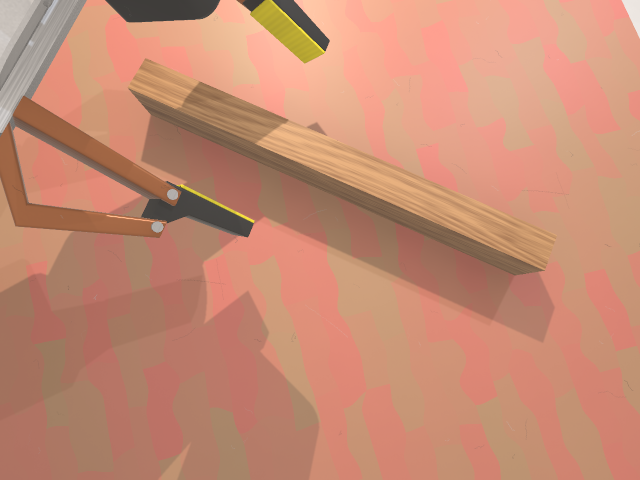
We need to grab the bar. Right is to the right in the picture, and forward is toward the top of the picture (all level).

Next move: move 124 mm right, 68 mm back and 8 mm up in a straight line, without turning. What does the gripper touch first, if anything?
Nothing
